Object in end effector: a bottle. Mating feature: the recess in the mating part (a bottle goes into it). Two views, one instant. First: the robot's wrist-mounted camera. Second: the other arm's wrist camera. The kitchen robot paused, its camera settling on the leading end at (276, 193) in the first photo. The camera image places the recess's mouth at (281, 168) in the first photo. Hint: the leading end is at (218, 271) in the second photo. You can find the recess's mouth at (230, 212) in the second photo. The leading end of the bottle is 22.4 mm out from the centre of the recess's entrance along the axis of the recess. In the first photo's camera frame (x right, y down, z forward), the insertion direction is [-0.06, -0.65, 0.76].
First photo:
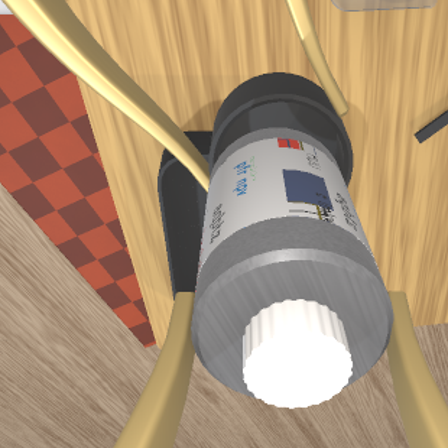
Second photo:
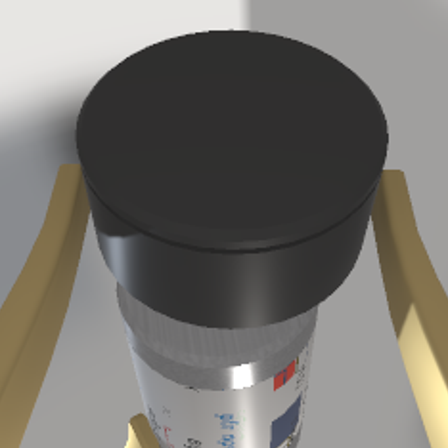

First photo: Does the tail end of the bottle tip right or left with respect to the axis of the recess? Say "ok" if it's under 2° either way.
ok
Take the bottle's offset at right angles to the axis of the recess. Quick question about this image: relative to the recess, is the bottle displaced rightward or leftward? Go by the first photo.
It's displaced leftward.
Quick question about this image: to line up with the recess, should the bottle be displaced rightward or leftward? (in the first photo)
It should be displaced rightward.
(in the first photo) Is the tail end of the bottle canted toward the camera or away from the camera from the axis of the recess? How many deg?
Toward, 2°
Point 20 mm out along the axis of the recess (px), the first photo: (284, 189)
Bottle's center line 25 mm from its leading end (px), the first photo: (279, 222)
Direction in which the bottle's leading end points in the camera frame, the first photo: [-0.08, -0.62, 0.78]
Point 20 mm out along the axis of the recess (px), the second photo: (229, 260)
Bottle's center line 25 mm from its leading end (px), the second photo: (220, 322)
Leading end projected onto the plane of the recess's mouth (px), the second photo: (217, 217)
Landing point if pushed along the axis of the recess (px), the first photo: (273, 168)
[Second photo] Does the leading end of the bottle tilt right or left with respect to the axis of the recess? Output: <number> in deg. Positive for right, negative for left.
-2
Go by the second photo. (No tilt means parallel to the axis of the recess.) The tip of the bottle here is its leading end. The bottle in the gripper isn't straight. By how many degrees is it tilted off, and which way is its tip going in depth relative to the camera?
2°, tip away from the camera
